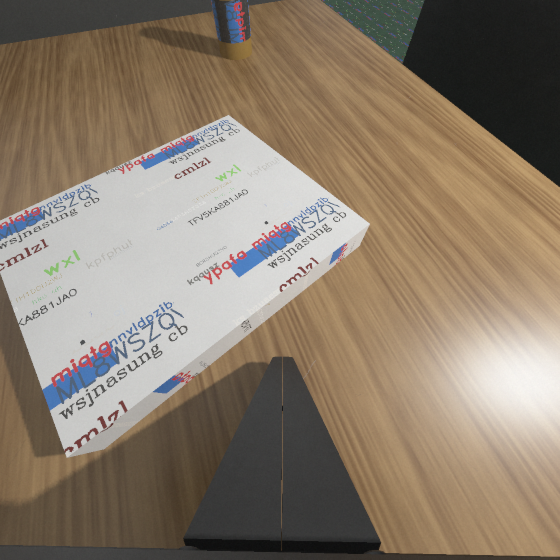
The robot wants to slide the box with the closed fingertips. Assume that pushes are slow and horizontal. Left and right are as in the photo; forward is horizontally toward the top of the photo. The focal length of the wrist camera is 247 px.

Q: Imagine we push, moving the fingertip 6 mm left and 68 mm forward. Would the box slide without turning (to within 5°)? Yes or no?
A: No

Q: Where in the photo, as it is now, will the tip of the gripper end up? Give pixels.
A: (272, 248)

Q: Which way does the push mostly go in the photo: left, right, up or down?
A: up

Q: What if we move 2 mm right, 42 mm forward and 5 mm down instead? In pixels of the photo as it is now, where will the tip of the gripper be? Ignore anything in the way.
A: (285, 288)

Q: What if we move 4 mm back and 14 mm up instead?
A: (282, 364)

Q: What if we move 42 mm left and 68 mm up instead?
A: (120, 315)
